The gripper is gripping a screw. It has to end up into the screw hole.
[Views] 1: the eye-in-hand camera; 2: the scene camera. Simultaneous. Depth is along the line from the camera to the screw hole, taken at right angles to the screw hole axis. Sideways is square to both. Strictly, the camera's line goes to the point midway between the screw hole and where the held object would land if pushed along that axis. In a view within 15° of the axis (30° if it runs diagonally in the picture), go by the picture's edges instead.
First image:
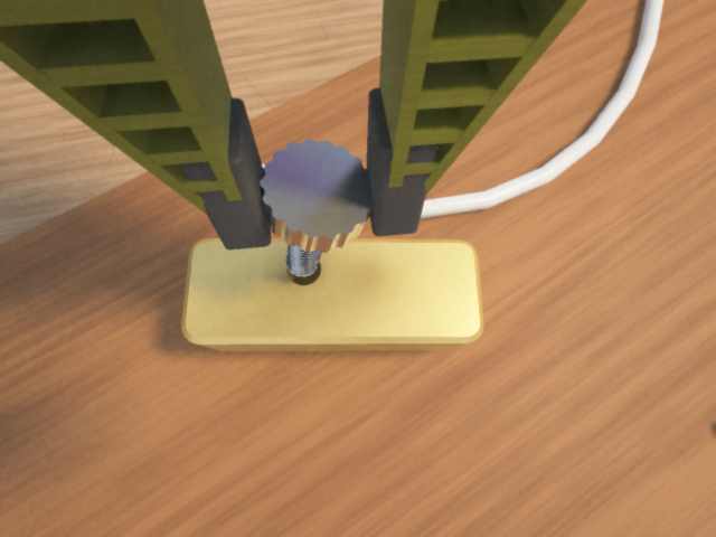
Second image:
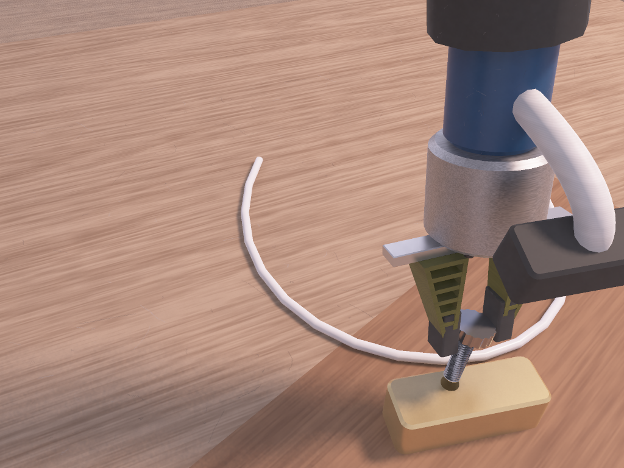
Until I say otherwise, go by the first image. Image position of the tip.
(302, 261)

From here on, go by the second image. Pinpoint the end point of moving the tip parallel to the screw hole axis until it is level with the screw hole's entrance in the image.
(449, 382)

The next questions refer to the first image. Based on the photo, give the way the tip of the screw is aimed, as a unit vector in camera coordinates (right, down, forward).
[-0.21, 0.36, 0.91]

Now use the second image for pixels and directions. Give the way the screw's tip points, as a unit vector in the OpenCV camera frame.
[-0.18, 0.82, 0.54]

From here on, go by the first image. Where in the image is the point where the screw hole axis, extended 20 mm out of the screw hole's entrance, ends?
(297, 248)

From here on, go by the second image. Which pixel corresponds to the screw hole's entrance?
(449, 383)

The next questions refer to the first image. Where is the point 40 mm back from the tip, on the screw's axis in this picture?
(318, 190)

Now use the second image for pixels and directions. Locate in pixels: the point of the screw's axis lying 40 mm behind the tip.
(473, 325)

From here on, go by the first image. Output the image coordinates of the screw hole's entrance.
(303, 268)

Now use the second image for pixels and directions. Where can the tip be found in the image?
(451, 376)

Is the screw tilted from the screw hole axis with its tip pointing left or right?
Left

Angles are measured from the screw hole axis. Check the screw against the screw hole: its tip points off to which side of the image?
Left

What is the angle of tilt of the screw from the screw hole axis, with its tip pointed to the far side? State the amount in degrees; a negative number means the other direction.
-11

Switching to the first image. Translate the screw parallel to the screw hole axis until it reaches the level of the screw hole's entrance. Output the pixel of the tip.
(303, 267)

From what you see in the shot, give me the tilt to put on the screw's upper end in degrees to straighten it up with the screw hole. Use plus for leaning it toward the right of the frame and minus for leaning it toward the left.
-12°
